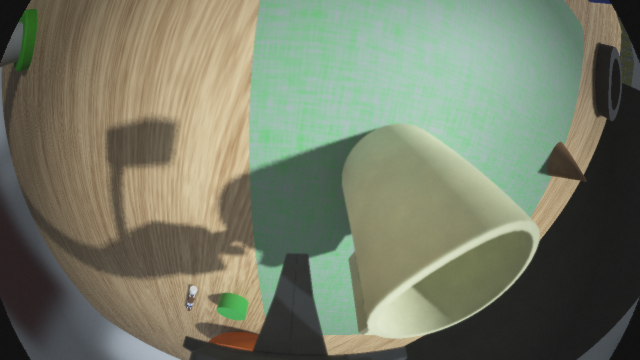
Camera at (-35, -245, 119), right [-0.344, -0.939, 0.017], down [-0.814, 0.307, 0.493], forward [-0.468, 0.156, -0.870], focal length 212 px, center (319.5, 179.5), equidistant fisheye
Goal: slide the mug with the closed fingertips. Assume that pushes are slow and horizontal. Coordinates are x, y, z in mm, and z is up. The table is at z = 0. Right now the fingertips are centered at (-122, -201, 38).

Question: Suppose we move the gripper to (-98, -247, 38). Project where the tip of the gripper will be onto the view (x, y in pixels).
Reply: (366, 201)

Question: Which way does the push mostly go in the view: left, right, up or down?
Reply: right

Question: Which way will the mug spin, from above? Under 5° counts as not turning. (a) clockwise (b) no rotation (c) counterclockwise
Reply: a
